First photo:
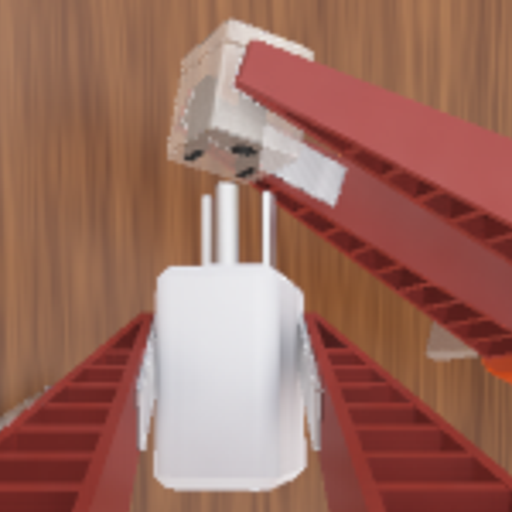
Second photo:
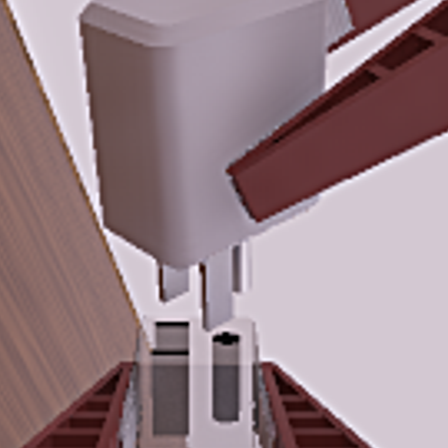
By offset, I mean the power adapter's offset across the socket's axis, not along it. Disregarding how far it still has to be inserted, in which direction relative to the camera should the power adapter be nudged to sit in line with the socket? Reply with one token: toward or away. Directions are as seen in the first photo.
away

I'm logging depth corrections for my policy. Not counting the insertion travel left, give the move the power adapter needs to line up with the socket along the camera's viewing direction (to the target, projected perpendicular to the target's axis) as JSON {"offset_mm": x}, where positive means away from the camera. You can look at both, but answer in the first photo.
{"offset_mm": 3}

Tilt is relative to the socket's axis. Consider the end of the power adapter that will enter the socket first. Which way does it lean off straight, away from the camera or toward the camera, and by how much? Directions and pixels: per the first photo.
Toward the camera, 7°

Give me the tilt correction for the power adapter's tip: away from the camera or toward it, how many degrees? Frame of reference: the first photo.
Away from the camera, 7°

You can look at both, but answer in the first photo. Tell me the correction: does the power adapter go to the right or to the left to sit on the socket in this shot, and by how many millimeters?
To the left, 2 millimeters

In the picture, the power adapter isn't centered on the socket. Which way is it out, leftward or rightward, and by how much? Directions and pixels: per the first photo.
Rightward, 2 mm

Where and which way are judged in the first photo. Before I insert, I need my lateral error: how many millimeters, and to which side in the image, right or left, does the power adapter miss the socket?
2 mm, right

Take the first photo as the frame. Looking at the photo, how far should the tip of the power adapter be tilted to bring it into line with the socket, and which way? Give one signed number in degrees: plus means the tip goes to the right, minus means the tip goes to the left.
9°
